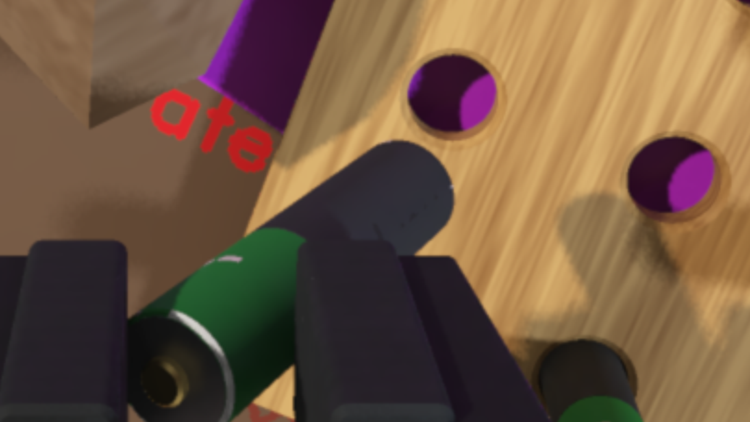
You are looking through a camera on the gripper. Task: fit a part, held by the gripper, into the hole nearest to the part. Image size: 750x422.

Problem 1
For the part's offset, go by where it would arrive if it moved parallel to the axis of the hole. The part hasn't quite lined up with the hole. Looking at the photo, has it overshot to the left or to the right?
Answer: It has overshot to the left.
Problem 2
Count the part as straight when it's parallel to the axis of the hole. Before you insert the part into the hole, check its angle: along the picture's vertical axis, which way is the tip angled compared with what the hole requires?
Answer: Up
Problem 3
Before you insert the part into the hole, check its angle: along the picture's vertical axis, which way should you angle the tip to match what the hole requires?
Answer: Down
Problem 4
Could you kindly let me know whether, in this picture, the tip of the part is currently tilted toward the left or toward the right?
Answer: The tip is tilted toward the right.
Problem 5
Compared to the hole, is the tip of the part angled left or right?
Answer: Right.
